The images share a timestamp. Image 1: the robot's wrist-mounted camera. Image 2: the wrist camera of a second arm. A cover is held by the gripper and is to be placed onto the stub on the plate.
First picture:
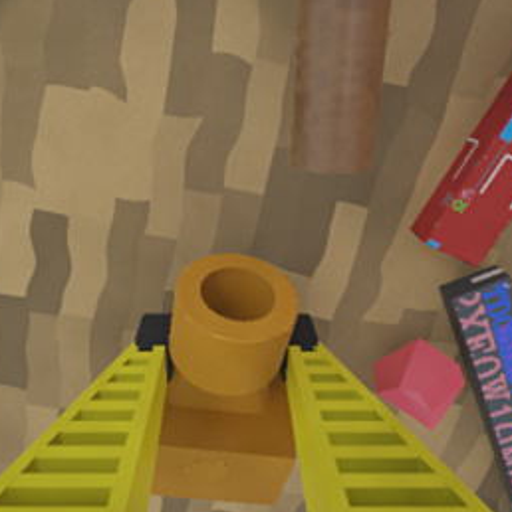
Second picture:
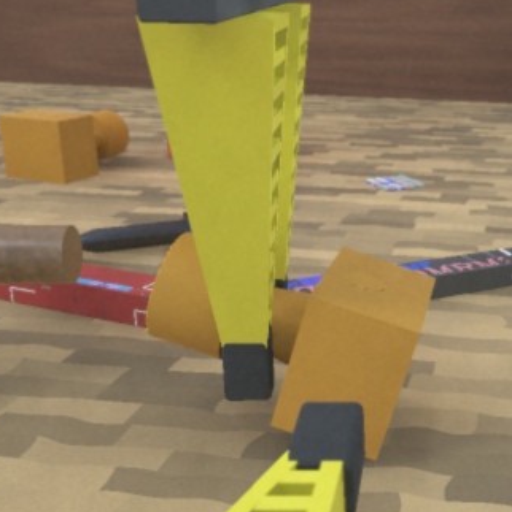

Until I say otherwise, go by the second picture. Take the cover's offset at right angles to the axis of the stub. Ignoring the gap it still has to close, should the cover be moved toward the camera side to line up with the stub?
No
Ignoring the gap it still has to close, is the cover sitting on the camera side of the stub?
Yes
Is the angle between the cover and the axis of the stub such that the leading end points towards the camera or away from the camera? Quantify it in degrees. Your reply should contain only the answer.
2.8 deg away
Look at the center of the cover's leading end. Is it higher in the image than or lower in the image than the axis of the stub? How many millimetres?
7 mm lower
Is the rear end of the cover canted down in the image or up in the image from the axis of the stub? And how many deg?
18.8 deg down
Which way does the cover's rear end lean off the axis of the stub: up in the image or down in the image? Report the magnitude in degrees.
18.8 deg down
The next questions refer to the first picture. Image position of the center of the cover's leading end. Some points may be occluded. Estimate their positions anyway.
(238, 292)
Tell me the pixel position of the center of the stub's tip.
(330, 164)
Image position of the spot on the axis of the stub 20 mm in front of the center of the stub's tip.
(322, 264)
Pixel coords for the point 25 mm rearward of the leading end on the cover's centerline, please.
(221, 366)
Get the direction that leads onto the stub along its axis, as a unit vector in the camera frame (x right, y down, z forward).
[0.00, -0.93, -0.37]
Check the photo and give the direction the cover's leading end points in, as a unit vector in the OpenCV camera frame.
[0.15, -0.77, -0.62]
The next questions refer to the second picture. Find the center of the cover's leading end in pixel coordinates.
(169, 283)
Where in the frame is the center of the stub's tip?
(72, 254)
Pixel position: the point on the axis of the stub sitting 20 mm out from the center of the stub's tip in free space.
(154, 254)
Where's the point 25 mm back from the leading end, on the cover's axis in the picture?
(270, 317)
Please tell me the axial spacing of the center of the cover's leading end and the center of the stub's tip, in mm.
27
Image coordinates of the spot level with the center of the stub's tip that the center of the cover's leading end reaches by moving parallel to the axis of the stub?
(49, 284)
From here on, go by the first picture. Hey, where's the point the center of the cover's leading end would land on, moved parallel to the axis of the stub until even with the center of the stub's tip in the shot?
(239, 162)
